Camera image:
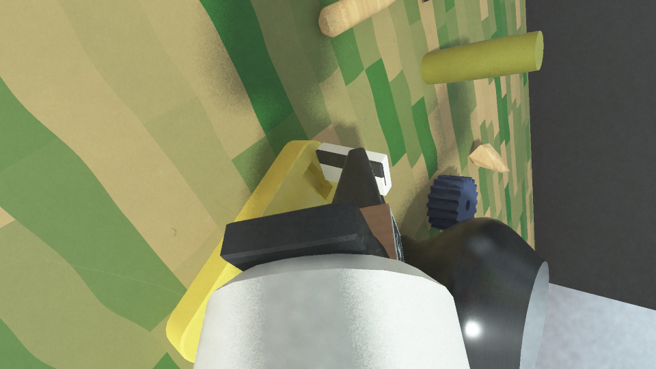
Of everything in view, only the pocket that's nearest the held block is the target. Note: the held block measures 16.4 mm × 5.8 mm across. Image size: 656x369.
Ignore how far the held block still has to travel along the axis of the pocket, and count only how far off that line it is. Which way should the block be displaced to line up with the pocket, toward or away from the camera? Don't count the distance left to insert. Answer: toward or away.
away
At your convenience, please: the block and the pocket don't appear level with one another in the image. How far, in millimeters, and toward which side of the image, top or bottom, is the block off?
Toward the top, 9 mm
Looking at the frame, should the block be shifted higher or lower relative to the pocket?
Lower
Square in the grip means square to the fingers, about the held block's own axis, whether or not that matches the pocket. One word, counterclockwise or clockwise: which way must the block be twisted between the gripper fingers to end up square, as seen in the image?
counterclockwise
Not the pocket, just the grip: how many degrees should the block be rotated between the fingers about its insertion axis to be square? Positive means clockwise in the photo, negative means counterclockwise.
-11°
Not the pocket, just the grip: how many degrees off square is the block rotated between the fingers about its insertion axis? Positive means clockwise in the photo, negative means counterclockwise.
11°
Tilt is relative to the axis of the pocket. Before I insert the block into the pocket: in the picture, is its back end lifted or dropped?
Dropped
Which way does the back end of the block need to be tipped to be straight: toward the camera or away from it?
The back end needs to be tipped toward the camera.
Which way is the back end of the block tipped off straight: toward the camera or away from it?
The back end is tipped away from the camera.
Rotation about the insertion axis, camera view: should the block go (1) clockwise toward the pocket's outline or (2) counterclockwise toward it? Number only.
2
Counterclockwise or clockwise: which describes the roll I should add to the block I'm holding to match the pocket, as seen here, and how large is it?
Counterclockwise, 11°.
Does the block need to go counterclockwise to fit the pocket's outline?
Yes
